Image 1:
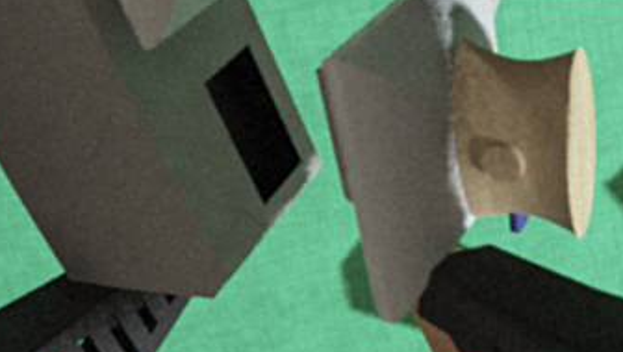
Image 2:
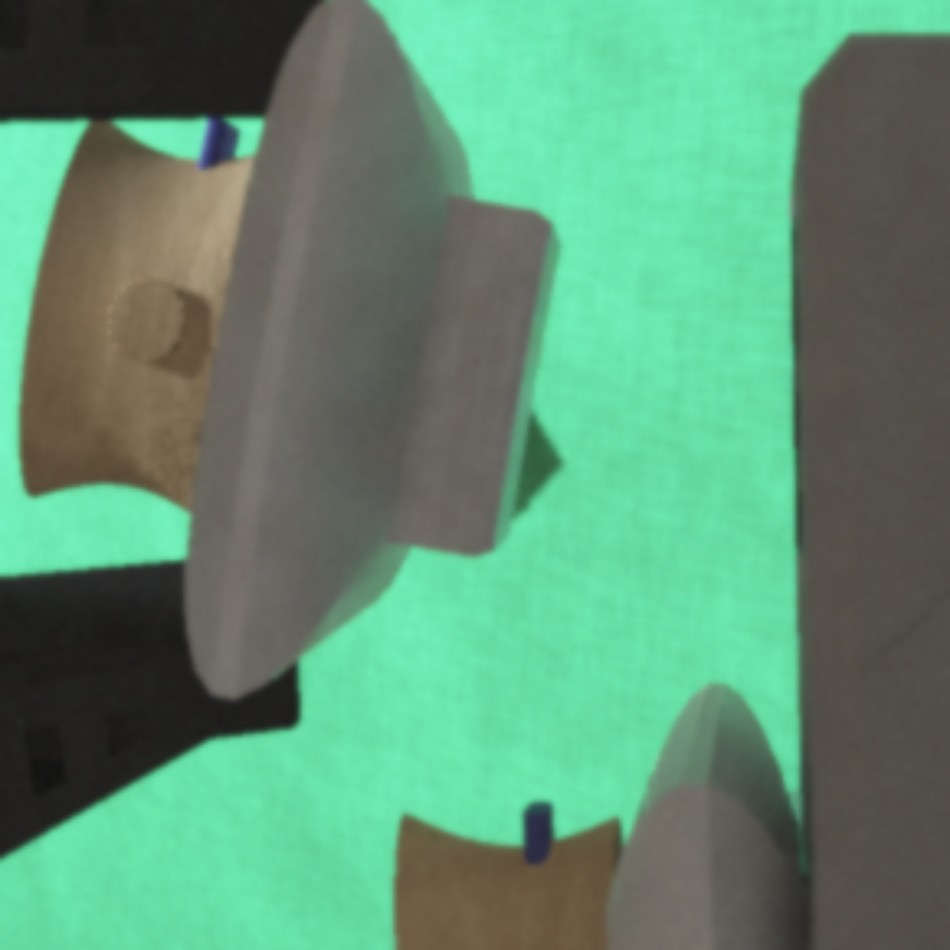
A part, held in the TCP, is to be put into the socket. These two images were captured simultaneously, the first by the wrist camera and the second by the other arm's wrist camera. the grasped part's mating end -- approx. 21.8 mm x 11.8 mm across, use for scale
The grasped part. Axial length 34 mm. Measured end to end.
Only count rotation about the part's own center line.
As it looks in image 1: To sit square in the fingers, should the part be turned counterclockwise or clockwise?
clockwise

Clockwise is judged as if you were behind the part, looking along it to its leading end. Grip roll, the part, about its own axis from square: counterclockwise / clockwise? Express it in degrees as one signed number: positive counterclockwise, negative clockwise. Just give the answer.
+22

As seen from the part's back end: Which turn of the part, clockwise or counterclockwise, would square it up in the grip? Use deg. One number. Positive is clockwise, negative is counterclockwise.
+22

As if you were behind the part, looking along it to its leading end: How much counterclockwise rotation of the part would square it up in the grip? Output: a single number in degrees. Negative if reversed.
-22
